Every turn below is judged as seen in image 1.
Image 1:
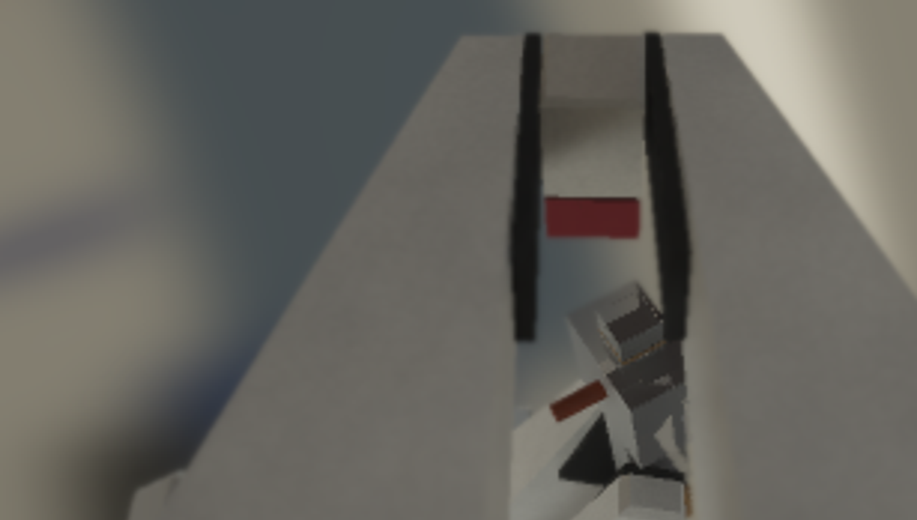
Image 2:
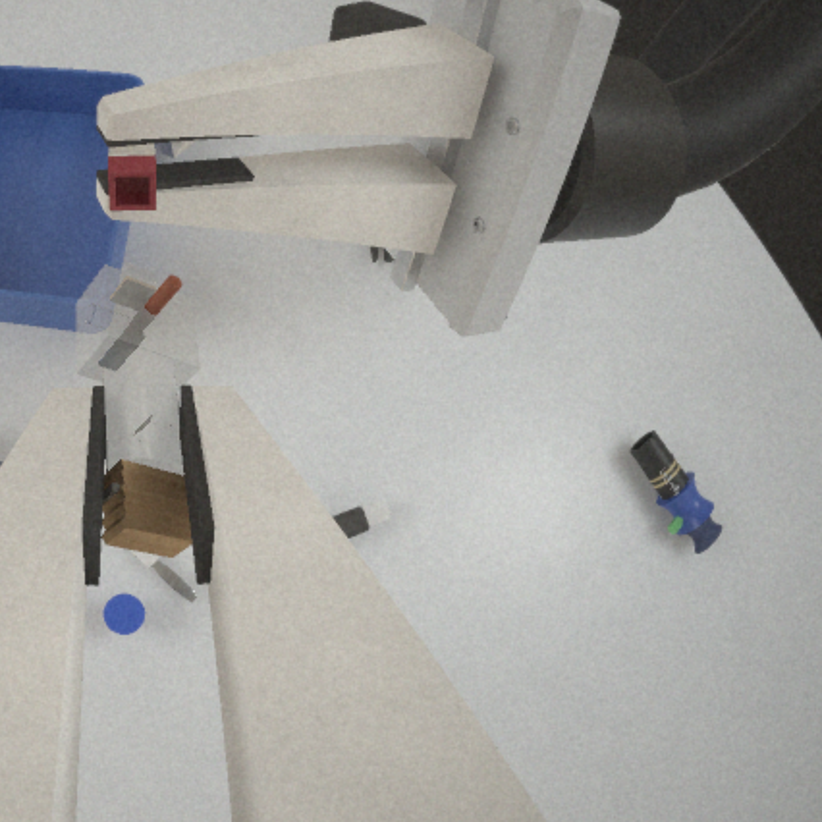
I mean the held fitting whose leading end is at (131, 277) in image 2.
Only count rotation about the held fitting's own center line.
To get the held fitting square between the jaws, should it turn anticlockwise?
no
